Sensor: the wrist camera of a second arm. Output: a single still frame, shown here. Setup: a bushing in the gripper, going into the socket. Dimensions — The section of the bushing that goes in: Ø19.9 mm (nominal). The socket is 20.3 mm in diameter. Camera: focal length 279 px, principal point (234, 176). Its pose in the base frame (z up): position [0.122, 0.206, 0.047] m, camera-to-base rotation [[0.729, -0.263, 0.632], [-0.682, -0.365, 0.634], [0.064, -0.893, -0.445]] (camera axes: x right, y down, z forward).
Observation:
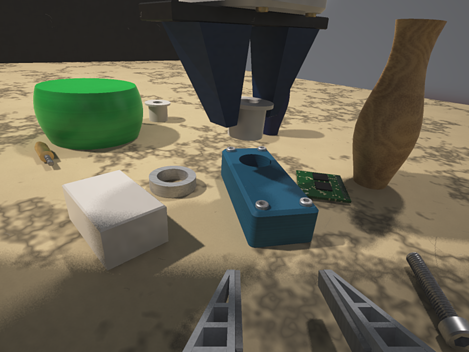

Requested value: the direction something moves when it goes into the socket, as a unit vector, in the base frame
[0.00, 0.00, -1.00]
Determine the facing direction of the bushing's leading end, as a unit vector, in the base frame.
[-0.04, 0.01, -1.00]
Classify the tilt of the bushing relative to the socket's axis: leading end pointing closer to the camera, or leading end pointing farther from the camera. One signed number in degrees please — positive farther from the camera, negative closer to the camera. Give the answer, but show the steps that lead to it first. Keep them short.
Leading end at (244, 135)
10 mm back along its center line: (247, 117)
If it were straight, that would be at (246, 117)
The difference has a component of 0.1 px farther from the camera
At about 0.46 px/mm, that's 0.1 / 0.46 = 0.2 mm
Its upper end leans asin(0.2 / 10) = 1° that way, so its leading end points closer to the camera
=> -1
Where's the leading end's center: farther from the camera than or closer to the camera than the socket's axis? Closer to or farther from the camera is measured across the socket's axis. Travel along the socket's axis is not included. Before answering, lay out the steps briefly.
Leading end at (244, 135), socket at (255, 160)
Gap along the axis ≈ 18.5 mm
Pushed straight in, it lands at (242, 164)
Its miss has a component of 5.6 px closer to the camera
Scale that way ≈ 0.65 px/mm
Offset = 5.6 / 0.65 = 8.6 mm
=> closer
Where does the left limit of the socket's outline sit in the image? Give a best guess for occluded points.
(239, 158)
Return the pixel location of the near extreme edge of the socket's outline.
(254, 166)
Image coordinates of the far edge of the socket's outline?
(255, 154)
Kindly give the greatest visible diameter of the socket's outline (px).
32 px
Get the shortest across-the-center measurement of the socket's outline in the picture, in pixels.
13 px
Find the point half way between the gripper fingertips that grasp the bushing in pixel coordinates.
(245, 119)
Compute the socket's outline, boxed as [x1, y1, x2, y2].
[239, 154, 271, 167]
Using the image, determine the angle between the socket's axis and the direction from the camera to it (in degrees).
67°
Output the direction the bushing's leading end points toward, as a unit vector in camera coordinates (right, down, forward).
[-0.10, 0.90, 0.43]
